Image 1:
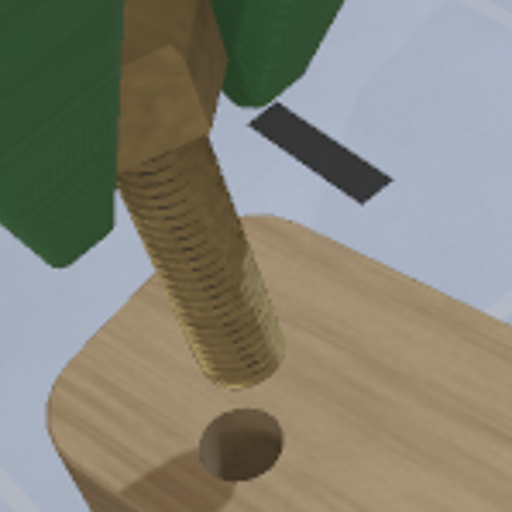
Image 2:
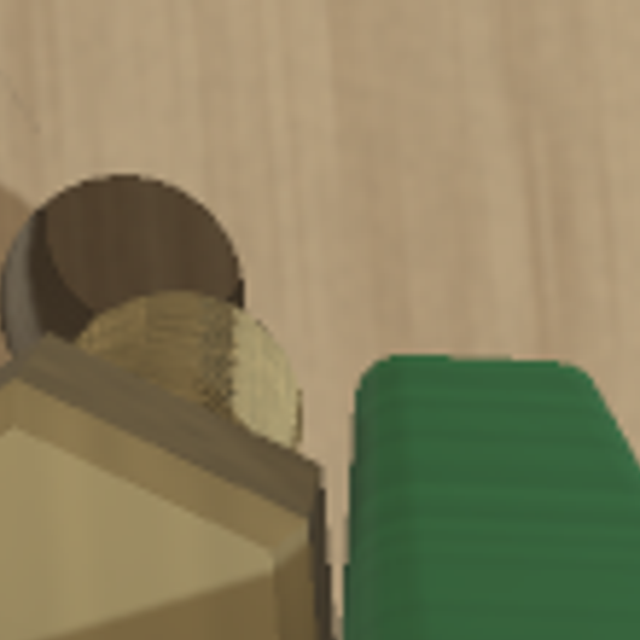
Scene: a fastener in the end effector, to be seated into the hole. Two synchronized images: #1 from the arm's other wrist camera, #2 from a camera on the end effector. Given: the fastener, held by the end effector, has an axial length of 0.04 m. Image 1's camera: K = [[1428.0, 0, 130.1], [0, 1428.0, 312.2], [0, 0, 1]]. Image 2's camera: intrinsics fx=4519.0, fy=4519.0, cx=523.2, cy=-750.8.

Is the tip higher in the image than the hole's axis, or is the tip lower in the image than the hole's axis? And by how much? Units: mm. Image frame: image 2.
Lower, 1.8 mm
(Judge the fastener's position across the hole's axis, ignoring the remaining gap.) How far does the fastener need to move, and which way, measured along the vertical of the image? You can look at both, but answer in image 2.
1.8 mm toward the top
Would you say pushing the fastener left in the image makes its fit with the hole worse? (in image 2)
No
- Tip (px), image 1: (242, 354)
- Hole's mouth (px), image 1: (240, 444)
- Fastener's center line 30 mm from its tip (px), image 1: (145, 121)
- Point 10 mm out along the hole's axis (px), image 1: (217, 385)
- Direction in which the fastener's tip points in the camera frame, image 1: [0.29, 0.58, 0.76]
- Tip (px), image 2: (177, 417)
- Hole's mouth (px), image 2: (121, 299)
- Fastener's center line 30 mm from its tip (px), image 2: (80, 621)
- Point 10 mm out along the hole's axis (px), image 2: (104, 343)
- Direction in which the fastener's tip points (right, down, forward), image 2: [0.00, 0.09, 1.00]
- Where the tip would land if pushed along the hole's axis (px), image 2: (194, 352)
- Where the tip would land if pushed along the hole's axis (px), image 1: (271, 436)
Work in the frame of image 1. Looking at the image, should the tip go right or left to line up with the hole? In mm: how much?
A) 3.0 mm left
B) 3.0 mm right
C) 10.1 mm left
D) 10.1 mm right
A
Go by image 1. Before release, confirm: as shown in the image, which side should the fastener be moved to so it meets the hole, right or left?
Left
